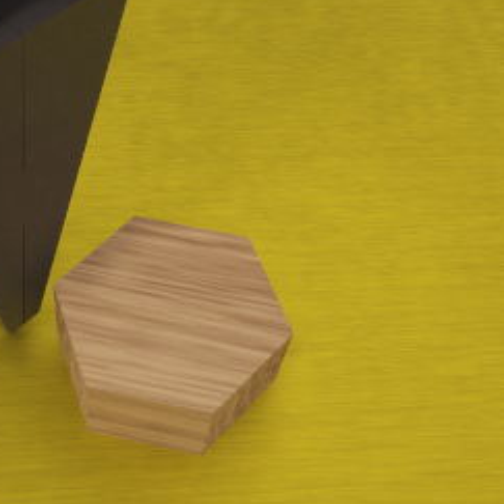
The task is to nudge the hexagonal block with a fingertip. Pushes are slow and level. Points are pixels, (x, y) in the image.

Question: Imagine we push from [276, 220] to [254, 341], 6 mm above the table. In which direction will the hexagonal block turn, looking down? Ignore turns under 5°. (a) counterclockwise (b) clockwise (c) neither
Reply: b

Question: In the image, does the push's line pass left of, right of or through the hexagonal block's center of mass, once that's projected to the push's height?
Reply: Right of it

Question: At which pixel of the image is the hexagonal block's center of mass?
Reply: [167, 334]

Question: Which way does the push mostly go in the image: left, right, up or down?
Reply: down
